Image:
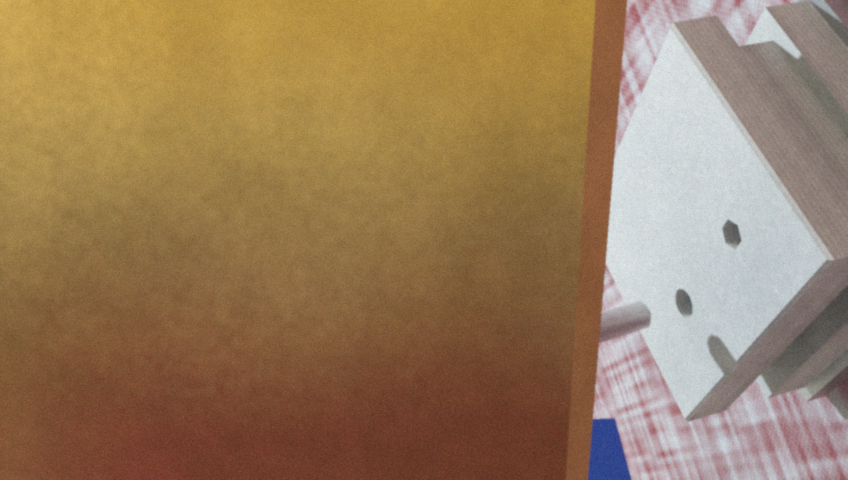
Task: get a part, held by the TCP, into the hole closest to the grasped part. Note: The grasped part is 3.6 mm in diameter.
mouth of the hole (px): [683, 303]
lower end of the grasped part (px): [645, 313]
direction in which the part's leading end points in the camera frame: [0.94, -0.26, 0.21]
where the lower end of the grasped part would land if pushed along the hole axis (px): [683, 303]

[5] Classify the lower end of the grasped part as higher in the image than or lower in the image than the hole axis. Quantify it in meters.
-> 0.000 m

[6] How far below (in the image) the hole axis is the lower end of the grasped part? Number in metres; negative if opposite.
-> 0.000

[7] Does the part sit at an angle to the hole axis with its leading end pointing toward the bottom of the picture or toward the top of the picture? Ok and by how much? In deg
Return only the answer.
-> 3° up

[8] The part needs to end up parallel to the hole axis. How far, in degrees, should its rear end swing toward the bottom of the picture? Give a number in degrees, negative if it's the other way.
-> -3

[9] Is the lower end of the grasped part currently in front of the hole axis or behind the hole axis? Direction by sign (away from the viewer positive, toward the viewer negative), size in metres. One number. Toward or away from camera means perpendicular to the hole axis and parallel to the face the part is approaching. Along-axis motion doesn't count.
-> 0.000

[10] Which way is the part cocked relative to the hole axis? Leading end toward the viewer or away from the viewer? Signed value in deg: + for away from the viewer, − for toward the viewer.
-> -2
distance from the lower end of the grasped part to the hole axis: 0.000 m
